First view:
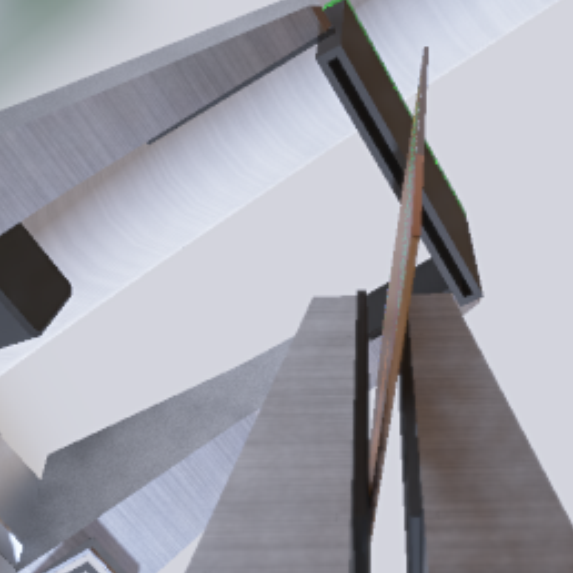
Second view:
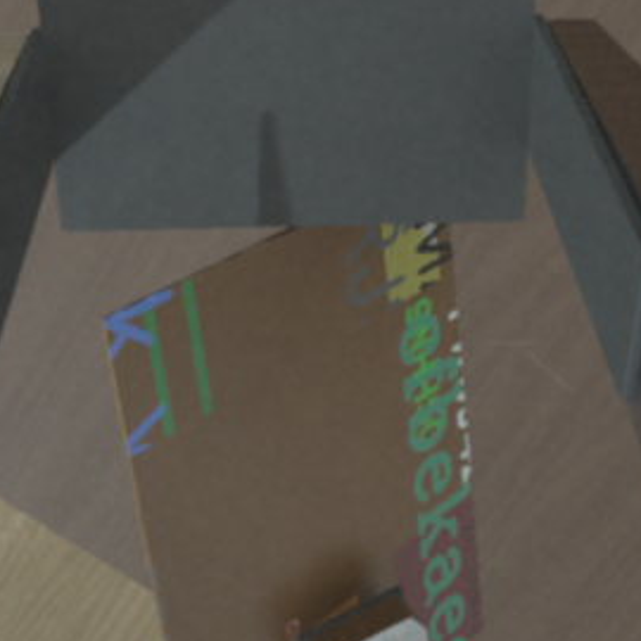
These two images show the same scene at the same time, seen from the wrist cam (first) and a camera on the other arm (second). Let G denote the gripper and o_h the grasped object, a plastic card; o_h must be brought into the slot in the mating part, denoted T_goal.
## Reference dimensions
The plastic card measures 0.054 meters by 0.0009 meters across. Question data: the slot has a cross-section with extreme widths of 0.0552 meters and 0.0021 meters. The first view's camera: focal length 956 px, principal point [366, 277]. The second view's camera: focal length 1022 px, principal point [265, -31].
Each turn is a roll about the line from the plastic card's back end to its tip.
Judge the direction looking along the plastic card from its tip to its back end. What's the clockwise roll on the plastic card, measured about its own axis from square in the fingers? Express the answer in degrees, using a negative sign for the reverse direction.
-9
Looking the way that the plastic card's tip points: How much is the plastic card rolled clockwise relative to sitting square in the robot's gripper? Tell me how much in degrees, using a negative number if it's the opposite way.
9
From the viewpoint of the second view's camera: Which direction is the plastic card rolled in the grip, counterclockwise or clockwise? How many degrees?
Counterclockwise, 9°
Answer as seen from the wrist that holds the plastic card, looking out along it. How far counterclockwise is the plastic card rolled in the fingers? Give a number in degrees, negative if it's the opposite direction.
-9
